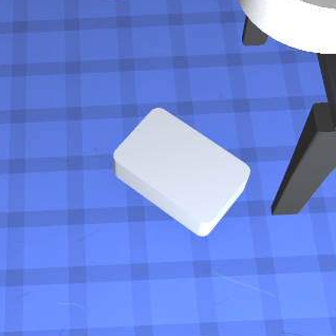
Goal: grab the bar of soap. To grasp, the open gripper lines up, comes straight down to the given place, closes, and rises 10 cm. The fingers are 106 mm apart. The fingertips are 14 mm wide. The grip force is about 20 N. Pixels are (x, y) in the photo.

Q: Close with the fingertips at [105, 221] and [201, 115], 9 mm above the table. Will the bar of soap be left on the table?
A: No
